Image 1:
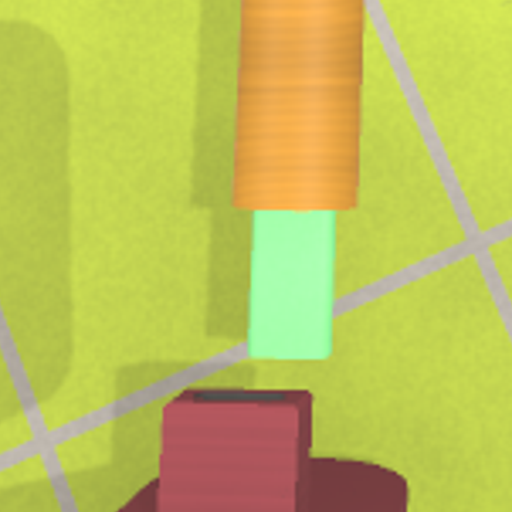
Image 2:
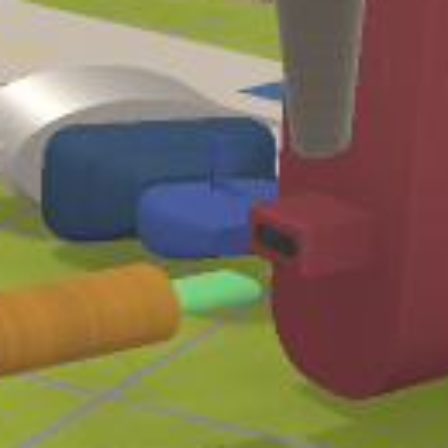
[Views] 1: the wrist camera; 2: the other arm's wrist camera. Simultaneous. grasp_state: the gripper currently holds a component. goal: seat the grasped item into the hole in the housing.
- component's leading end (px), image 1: (289, 356)
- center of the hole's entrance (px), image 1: (240, 396)
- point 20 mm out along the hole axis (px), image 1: (250, 154)
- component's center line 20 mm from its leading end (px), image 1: (298, 128)
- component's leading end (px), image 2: (242, 284)
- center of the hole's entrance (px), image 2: (274, 240)
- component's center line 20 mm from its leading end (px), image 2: (99, 313)
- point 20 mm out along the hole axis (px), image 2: (132, 267)
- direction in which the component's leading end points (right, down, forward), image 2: [0.72, -0.13, 0.68]
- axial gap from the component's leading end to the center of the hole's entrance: 2.2 mm
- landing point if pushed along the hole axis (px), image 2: (256, 281)
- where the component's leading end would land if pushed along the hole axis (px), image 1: (288, 381)
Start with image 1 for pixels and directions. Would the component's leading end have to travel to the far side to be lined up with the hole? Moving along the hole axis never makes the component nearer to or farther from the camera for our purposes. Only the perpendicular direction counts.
no
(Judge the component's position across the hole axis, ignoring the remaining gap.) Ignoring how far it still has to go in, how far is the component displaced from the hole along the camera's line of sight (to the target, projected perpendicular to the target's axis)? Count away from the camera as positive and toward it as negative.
+5.2 mm
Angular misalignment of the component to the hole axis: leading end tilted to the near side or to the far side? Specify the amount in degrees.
0°
